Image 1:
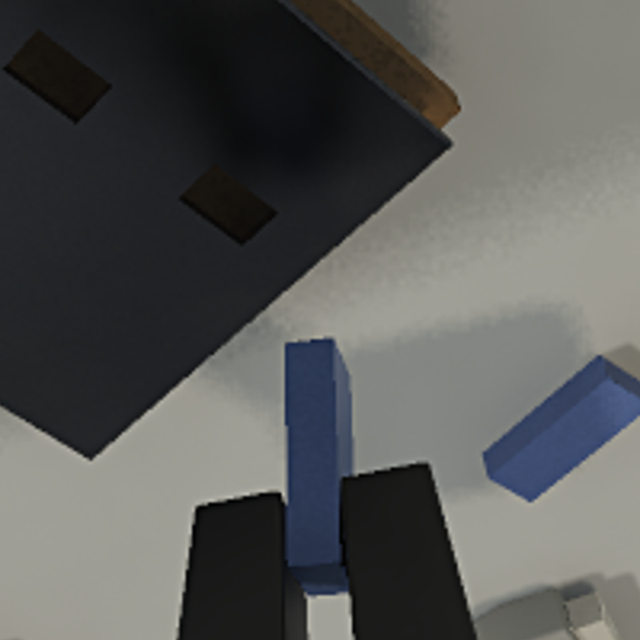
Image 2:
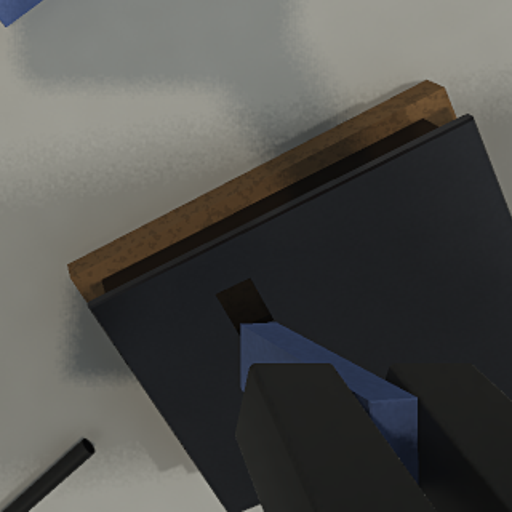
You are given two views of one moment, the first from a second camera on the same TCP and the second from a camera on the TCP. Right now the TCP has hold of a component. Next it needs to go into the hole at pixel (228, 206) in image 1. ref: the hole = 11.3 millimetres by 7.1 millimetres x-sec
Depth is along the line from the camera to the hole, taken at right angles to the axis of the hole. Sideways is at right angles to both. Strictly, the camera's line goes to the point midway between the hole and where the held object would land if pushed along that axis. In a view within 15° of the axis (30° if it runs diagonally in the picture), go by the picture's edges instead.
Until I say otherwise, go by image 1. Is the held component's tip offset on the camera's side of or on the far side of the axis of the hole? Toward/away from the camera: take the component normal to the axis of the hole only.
Far side
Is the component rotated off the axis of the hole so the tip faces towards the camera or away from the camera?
Towards
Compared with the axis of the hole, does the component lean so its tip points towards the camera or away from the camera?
Towards
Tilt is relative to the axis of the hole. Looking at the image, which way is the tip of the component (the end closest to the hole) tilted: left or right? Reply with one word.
right
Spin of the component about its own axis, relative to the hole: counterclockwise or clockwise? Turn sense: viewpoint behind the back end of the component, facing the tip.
Clockwise
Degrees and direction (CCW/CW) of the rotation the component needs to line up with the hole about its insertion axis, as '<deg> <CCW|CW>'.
32 CCW
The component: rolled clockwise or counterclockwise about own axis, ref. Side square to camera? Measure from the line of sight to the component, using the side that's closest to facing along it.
Counterclockwise
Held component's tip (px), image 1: (318, 359)
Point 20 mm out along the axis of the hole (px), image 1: (230, 299)
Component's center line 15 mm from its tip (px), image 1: (321, 477)
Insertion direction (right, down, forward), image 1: [-0.02, -0.60, 0.80]
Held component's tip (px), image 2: (258, 355)
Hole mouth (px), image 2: (244, 307)
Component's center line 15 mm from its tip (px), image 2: (323, 398)
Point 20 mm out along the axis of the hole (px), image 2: (292, 384)
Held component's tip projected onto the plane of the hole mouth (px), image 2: (207, 267)
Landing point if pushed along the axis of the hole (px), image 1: (306, 244)
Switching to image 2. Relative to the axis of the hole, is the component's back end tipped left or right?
Right
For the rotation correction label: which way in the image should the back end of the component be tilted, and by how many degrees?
Left, 17°
